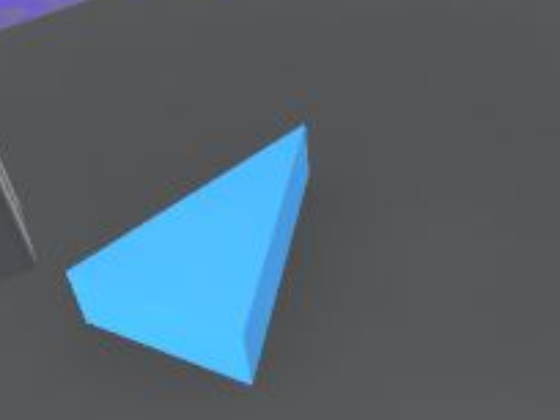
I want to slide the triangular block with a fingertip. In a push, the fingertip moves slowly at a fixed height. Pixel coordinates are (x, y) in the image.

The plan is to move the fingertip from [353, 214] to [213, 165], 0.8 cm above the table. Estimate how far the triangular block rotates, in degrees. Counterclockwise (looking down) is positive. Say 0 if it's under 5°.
46
